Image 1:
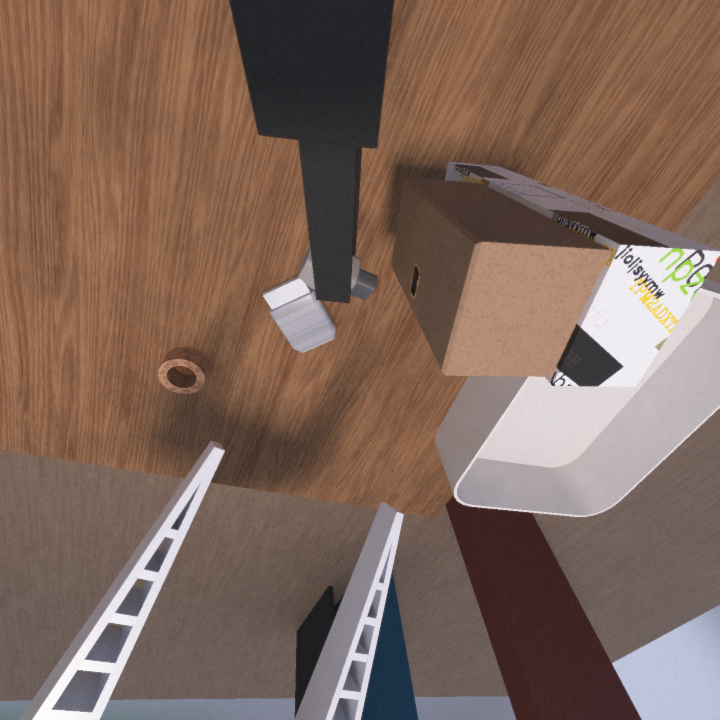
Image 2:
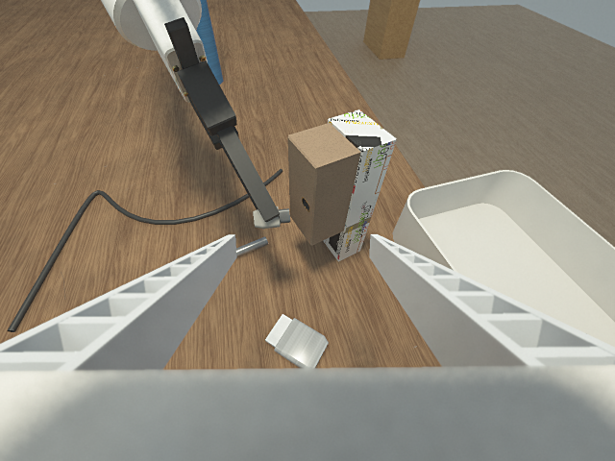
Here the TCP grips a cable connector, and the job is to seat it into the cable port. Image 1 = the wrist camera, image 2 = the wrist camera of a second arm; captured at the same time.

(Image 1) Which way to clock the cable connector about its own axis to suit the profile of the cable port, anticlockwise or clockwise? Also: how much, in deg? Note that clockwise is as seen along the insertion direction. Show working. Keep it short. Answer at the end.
Across its tip, its midline runs from x=369, y=296 to x=372, y=280
Matched to the cable port, that would run from x=372, y=292 to x=369, y=284
So it's rolled about 35° clockwise
=> anticlockwise, 35°
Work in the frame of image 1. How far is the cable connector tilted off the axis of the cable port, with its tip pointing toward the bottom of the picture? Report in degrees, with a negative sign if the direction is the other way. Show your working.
Tip at x=371, y=288
20 mm back along its center line: x=325, y=269
If it were straight, that would be at x=321, y=286
The difference has a component of 17.2 px toward the top of the picture
At about 2.61 px/mm, that's 17.2 / 2.61 = 6.6 mm
Its rear end leans asin(6.6 / 20) = 19° that way, so its tip points toward the bottom of the picture
=> +19
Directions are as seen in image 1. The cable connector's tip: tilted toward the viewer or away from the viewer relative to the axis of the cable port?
away
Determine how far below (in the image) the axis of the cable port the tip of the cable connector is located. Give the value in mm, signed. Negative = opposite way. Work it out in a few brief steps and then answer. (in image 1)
Tip at x=371, y=288, cable port at x=414, y=281
Gap along the axis ≈ 17.4 mm
Pushed straight in, it lands at x=412, y=290
Its miss has a component of 9.1 px toward the bottom of the picture
Scale that way ≈ 2.5 px/mm
Offset = 9.1 / 2.5 = 3.6 mm
=> +3.6
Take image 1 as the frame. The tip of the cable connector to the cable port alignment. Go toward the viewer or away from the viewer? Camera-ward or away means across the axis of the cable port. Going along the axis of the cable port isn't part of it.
toward
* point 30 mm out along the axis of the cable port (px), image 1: x=340, y=277
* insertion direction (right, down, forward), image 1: [0.99, 0.02, 0.14]
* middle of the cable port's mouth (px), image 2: x=305, y=204
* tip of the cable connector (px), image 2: x=289, y=215
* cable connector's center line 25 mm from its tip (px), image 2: x=258, y=219
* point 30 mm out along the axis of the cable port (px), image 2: x=273, y=217
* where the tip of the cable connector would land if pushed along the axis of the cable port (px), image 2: x=308, y=207
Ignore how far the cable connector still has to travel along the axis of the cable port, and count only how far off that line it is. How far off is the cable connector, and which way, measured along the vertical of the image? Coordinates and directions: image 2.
3.5 mm toward the bottom
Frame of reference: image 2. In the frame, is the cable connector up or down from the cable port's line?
It's down from the line in the frame.
